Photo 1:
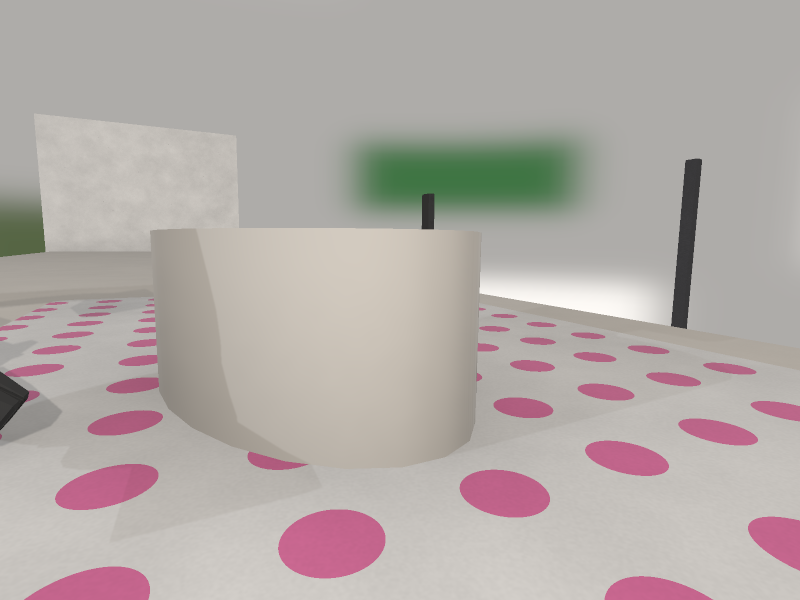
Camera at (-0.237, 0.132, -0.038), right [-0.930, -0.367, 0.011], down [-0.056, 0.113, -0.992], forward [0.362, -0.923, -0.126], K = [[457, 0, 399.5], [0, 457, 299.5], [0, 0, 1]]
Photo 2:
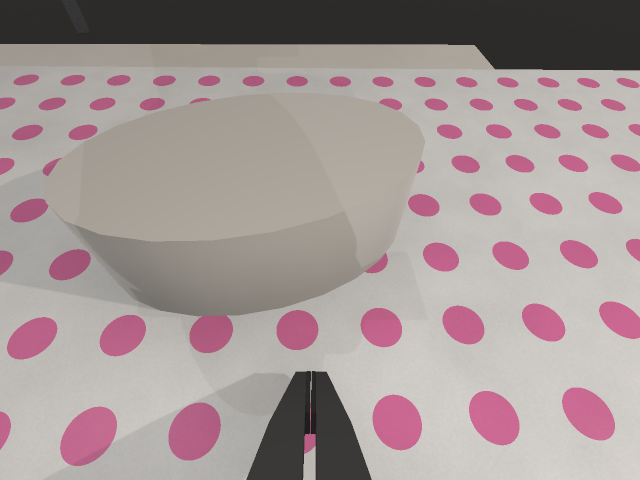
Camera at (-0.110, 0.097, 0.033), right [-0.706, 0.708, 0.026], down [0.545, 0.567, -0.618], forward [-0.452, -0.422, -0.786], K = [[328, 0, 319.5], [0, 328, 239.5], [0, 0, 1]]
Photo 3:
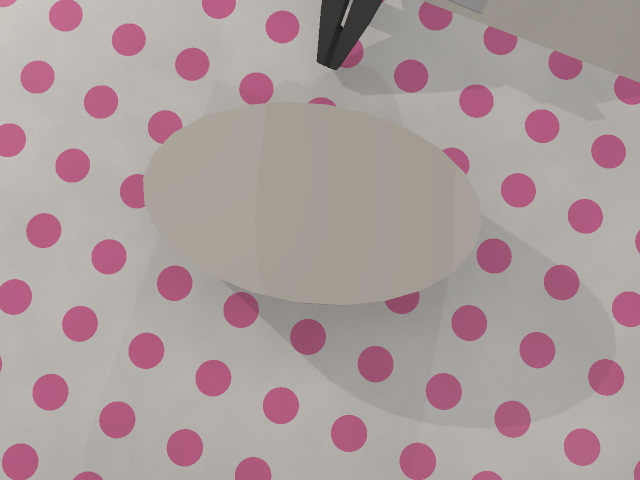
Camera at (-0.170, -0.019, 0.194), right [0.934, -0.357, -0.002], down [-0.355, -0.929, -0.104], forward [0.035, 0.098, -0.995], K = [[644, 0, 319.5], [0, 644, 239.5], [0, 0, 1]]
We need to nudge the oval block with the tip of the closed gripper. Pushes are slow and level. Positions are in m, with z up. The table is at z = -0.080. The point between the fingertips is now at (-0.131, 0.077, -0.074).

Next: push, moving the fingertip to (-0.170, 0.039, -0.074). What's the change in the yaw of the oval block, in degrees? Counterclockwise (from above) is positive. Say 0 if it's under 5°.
18

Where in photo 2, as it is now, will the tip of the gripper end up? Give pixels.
(316, 241)

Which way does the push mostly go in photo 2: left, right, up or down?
up

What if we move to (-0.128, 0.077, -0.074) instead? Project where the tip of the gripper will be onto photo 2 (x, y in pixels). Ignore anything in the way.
(305, 387)
